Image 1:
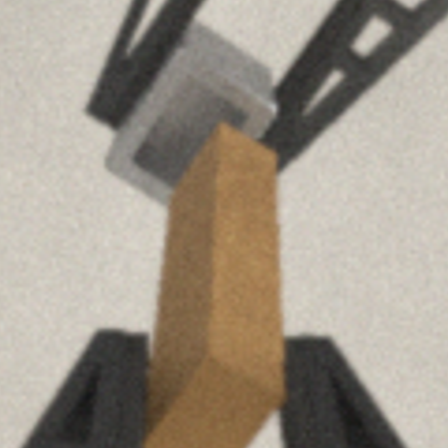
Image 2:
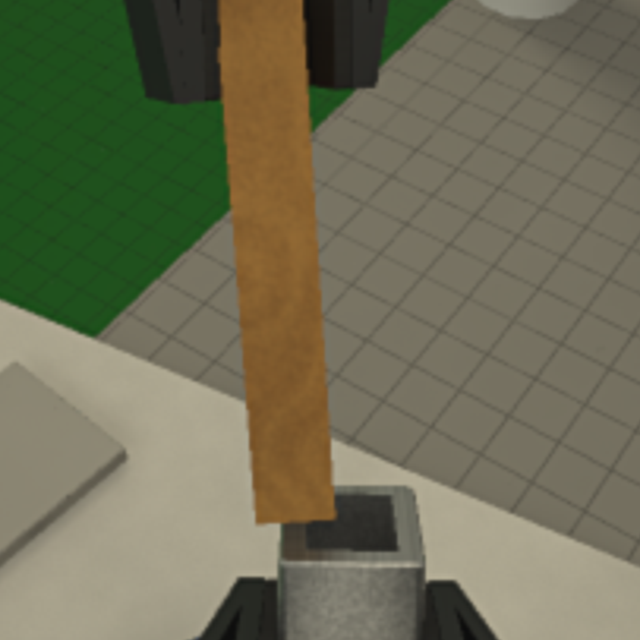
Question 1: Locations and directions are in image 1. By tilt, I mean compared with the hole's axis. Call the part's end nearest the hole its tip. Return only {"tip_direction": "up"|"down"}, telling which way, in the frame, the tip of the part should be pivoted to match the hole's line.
{"tip_direction": "down"}

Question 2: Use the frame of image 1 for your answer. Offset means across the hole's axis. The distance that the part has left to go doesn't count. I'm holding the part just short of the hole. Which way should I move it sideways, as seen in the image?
Left.

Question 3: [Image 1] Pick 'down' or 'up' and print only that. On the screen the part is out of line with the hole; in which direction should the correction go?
up

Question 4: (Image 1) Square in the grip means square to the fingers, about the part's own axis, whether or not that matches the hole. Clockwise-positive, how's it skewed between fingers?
+30°

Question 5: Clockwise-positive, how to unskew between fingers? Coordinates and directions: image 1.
-30°
